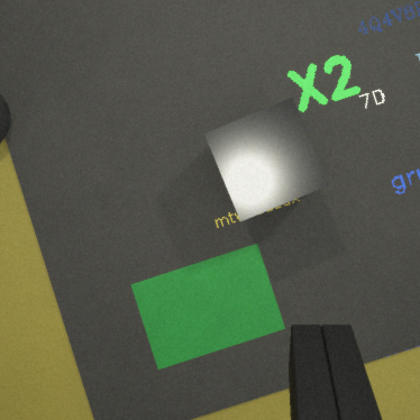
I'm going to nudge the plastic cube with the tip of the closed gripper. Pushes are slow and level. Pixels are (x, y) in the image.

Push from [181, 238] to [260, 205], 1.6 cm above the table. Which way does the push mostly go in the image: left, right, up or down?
right

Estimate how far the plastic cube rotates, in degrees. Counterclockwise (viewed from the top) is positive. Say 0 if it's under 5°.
31
